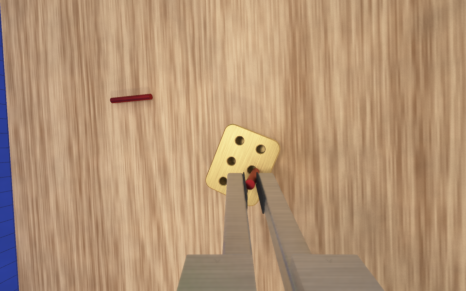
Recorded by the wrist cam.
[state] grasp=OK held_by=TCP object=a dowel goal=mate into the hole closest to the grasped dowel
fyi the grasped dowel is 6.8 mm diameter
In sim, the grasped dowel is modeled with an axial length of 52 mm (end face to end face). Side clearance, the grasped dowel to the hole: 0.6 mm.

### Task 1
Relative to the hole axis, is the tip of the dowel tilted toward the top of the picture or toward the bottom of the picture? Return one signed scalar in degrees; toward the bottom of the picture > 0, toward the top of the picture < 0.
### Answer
0
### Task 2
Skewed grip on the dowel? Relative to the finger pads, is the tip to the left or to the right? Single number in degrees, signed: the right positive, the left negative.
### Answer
11
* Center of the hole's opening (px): x=251, y=170
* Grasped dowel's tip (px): x=255, y=171
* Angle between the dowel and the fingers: 19 degrees
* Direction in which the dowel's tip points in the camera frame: [0.20, -0.03, 0.98]
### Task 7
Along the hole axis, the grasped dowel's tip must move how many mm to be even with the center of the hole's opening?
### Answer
Hard to tell when looking along the axis: roughly 0 to 8 mm. A side view would help.
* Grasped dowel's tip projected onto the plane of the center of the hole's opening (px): x=255, y=171
